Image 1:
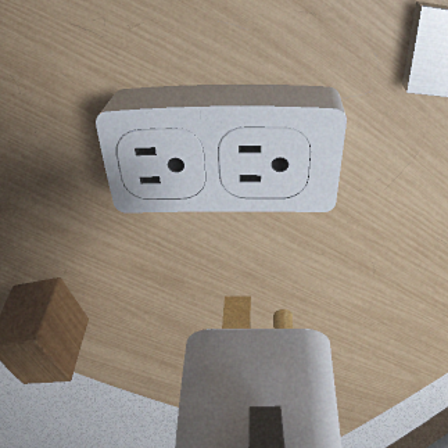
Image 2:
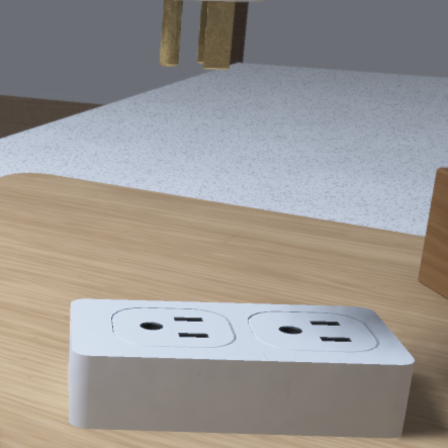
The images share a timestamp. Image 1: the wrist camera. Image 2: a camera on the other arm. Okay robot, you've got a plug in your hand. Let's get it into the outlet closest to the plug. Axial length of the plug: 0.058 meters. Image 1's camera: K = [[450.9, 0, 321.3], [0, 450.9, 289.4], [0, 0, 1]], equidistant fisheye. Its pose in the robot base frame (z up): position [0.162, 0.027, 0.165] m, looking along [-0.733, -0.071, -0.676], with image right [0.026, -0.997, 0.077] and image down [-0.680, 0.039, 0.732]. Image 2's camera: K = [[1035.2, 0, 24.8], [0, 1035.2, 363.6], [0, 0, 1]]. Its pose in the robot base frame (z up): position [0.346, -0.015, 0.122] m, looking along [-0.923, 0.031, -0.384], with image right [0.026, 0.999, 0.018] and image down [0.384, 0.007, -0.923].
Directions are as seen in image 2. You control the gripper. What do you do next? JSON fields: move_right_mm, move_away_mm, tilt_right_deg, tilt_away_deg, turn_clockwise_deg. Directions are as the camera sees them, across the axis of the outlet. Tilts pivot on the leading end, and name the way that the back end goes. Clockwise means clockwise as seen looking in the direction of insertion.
{"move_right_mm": 0.1, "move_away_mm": -0.3, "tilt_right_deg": 0, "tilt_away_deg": 0, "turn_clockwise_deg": 0}
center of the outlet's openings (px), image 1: (264, 164)
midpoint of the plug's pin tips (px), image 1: (259, 313)
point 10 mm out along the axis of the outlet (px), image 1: (263, 179)
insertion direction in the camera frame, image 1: [-0.08, -0.73, 0.68]
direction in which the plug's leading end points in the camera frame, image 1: [-0.08, -0.73, 0.68]
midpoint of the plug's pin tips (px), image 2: (192, 65)
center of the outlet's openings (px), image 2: (172, 326)
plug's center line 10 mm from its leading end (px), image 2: (195, 24)
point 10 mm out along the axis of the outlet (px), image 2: (175, 292)
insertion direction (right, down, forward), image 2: [-0.02, 0.92, 0.38]
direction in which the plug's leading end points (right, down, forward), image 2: [-0.02, 0.92, 0.39]
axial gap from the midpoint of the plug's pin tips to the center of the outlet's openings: 71 mm
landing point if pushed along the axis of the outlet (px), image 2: (172, 326)
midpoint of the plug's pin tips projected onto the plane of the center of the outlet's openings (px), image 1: (264, 165)
